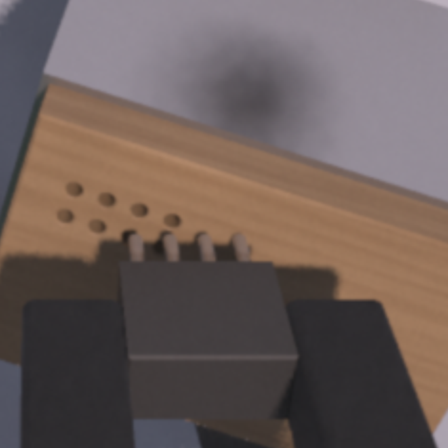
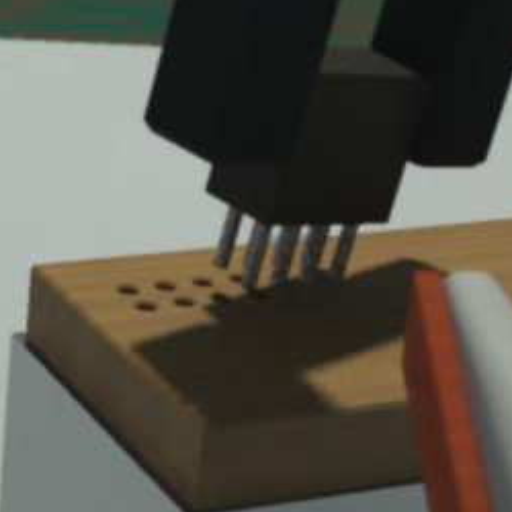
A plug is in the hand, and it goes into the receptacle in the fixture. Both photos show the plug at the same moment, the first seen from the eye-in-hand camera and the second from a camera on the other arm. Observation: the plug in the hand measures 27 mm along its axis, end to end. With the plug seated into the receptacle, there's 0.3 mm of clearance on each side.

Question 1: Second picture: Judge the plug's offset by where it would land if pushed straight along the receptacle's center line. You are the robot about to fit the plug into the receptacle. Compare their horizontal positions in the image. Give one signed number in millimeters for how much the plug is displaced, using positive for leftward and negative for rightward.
-9.9 mm
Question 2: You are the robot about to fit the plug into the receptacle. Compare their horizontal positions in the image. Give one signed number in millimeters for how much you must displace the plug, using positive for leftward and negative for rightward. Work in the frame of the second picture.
+9.9 mm
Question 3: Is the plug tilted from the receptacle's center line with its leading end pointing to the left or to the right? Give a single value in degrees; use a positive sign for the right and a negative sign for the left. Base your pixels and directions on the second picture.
-9
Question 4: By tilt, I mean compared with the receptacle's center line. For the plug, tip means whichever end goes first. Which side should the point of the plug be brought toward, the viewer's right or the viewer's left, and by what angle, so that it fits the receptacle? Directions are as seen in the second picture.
The viewer's right, 9°
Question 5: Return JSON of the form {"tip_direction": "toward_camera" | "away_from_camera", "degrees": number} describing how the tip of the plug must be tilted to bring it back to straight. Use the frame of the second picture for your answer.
{"tip_direction": "away_from_camera", "degrees": 5}
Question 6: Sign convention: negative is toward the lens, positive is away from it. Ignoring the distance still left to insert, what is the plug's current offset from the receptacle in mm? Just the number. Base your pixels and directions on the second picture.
4.9
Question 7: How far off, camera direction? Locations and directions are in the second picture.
4.9 mm too far from the camera.
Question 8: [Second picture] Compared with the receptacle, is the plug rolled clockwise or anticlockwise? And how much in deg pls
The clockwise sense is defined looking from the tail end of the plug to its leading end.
15° anticlockwise
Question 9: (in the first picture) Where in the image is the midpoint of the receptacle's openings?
x=117, y=219
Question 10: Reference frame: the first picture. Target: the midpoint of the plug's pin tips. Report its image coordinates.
x=186, y=253
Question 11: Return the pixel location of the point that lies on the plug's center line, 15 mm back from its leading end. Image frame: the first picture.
x=198, y=322
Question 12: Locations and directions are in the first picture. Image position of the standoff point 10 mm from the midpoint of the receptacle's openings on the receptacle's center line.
x=110, y=259
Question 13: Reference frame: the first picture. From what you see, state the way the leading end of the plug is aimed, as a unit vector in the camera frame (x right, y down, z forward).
[0.00, -0.51, 0.86]
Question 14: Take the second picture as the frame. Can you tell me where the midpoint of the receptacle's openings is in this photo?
x=193, y=291
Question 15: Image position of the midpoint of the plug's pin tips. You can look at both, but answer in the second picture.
x=278, y=272
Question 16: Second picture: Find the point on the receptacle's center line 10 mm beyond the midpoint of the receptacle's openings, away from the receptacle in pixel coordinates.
x=202, y=214
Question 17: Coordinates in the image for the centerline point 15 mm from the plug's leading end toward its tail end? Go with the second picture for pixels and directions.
x=311, y=157
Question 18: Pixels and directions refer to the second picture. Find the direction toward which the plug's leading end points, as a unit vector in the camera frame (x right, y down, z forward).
[-0.23, 0.90, 0.36]
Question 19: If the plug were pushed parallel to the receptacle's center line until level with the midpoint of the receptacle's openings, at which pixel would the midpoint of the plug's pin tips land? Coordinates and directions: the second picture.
x=276, y=285
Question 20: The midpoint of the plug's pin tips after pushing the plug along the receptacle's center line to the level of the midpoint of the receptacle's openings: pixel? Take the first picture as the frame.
x=186, y=246
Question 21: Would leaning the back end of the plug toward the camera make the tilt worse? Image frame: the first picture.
No
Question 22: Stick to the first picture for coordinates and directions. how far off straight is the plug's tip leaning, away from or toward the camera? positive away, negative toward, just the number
-3°
